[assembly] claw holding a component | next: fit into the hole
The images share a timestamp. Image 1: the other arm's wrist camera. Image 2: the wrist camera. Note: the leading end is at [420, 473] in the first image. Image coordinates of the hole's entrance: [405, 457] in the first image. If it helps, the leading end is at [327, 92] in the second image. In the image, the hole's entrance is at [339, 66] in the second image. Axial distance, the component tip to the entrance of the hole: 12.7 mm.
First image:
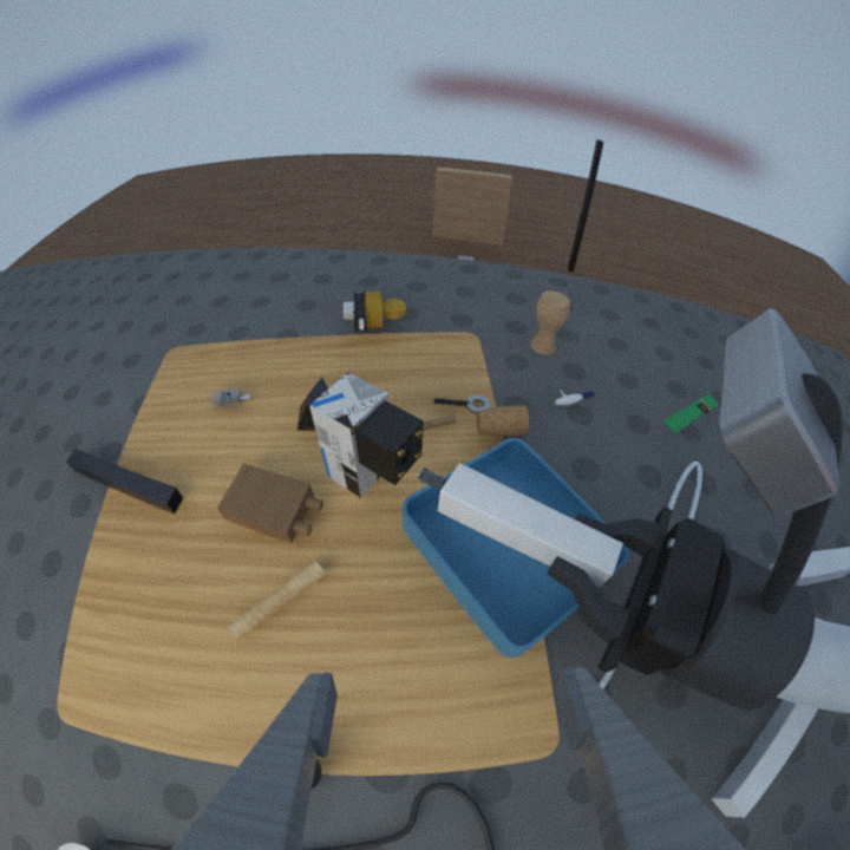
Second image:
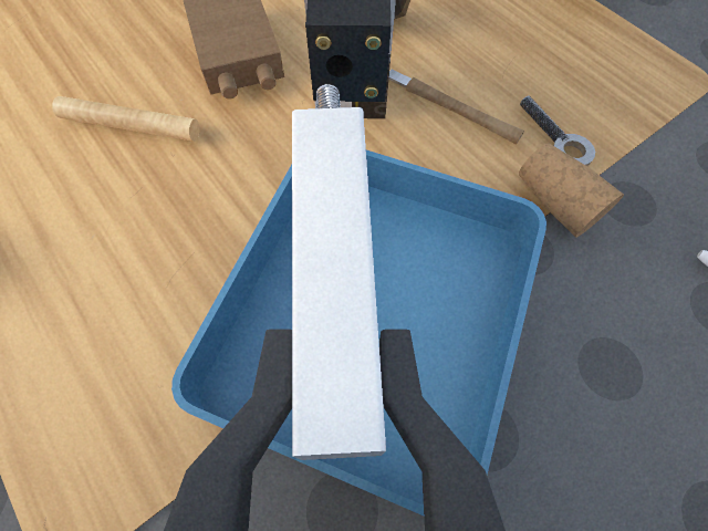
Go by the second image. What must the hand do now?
Swing the component's tail end 4° left, pivoting on its leading end. Move the component 3.6 mm right. Then push it straight in.
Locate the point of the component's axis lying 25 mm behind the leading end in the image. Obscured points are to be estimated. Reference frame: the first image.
[461, 493]
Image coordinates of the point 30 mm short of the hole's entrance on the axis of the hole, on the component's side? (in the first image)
[451, 484]
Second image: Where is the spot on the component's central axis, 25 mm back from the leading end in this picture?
[329, 151]
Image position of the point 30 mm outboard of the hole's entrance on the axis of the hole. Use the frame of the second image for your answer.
[336, 132]
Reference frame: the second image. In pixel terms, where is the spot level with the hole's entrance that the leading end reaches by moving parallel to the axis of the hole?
[329, 66]
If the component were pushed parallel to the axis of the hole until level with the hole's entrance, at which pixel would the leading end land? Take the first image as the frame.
[401, 462]
